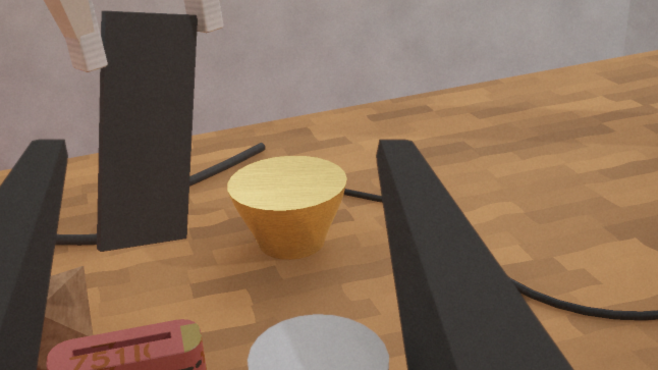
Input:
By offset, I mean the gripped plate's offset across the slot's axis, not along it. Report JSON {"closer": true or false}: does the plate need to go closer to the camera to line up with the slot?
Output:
{"closer": true}

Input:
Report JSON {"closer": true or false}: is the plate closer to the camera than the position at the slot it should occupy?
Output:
{"closer": false}

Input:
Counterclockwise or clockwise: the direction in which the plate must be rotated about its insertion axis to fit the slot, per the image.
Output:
clockwise

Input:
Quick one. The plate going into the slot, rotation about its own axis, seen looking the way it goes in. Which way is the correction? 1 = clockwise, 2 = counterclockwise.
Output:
1

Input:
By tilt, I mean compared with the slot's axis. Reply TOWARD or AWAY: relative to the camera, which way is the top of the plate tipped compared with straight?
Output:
AWAY

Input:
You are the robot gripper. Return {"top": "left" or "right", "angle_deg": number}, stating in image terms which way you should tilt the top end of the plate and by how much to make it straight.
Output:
{"top": "left", "angle_deg": 12}

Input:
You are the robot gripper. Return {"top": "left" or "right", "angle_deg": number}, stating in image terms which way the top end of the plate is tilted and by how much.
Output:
{"top": "right", "angle_deg": 12}

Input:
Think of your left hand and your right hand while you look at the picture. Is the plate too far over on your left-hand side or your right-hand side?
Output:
It's too far over on the right-hand side.
